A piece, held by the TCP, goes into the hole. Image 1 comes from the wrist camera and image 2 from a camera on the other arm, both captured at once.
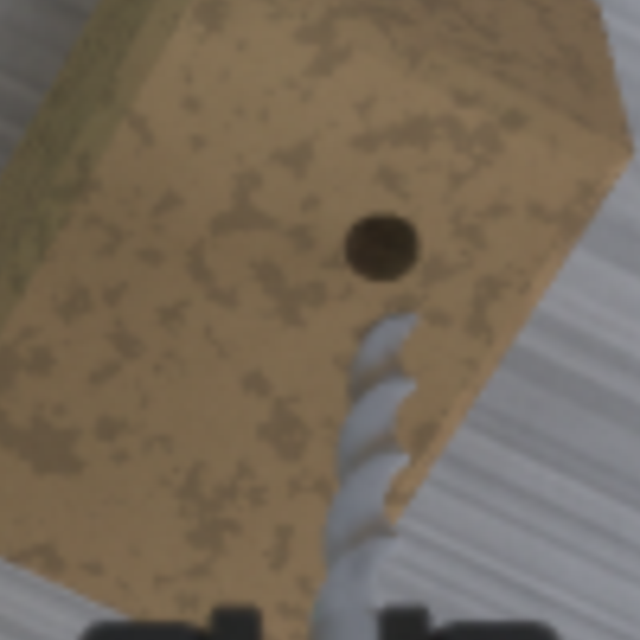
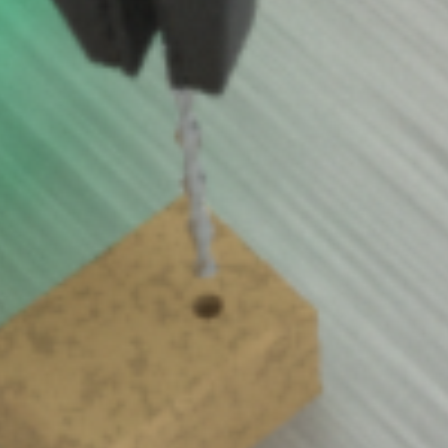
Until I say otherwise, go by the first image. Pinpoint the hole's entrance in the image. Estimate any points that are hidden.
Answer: (382, 247)
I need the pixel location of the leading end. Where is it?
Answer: (388, 329)
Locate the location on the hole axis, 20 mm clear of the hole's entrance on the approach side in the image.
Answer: (391, 463)
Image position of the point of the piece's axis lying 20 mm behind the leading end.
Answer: (365, 514)
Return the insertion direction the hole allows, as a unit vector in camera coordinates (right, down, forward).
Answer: [0.00, -0.34, 0.94]
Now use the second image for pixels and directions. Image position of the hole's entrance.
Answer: (208, 306)
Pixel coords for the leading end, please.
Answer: (204, 272)
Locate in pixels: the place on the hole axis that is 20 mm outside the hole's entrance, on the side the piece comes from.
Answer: (197, 213)
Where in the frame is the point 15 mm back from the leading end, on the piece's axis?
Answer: (193, 186)
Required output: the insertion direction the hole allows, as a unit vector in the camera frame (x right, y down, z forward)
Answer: [0.02, 0.55, 0.83]
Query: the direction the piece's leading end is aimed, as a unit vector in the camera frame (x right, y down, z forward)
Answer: [0.04, 0.67, 0.74]
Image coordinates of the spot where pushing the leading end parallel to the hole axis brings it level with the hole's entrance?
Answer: (208, 308)
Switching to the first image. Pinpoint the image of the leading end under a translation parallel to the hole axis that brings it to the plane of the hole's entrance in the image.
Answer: (385, 252)
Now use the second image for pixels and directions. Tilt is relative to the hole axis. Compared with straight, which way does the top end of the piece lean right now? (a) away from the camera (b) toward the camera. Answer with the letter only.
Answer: a
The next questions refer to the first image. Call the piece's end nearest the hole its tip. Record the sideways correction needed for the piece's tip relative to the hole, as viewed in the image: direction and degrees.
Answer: Left, 4°
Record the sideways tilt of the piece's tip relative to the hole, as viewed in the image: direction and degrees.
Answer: Right, 4°
